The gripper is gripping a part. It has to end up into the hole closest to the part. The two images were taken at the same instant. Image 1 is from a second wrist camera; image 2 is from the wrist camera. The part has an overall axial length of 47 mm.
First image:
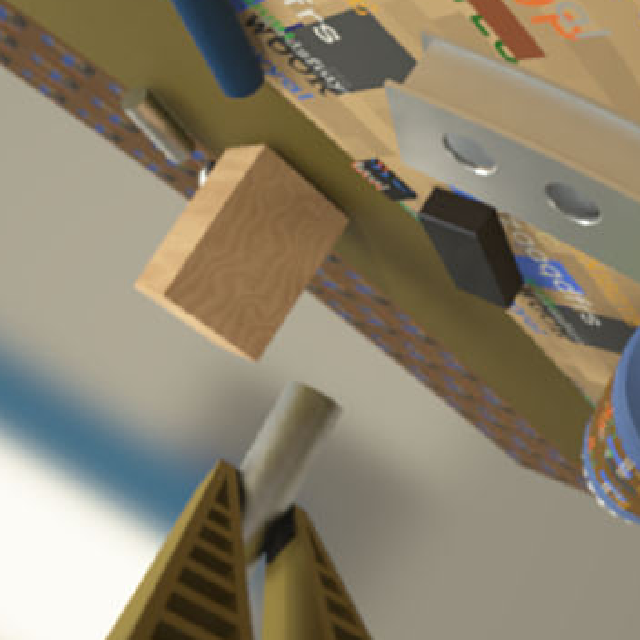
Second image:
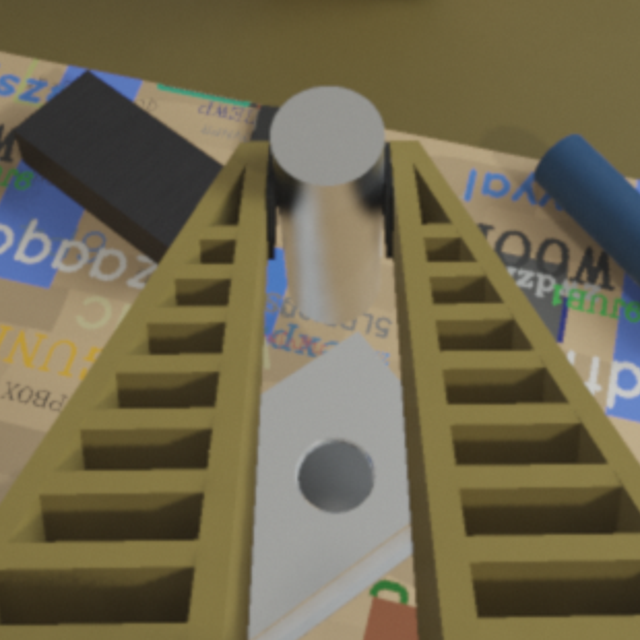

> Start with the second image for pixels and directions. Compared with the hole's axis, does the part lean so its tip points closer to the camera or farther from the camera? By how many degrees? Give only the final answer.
7° farther

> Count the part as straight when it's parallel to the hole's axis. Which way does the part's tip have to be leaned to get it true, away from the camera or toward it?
Toward
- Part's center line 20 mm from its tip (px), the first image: (275, 468)
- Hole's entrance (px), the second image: (335, 474)
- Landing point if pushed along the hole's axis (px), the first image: (469, 154)
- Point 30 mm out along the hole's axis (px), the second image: (335, 409)
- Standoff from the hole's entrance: 76.6 mm

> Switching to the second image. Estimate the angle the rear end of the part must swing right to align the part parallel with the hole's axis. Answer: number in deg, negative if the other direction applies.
1

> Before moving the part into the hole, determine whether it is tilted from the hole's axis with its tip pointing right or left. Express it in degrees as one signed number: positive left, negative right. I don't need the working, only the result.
-1
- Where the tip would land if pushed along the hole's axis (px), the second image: (334, 475)
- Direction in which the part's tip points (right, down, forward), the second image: [0.00, 0.53, 0.85]
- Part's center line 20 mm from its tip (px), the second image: (331, 225)
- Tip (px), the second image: (333, 280)
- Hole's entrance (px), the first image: (468, 153)
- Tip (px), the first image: (315, 396)
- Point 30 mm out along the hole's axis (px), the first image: (412, 242)

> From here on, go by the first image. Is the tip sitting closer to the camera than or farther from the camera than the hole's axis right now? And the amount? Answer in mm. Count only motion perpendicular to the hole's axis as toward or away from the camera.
0.1 mm closer

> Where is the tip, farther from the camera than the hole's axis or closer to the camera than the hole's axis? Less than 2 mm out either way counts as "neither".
neither

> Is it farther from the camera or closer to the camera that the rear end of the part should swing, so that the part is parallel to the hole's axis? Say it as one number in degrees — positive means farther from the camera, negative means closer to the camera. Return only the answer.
7
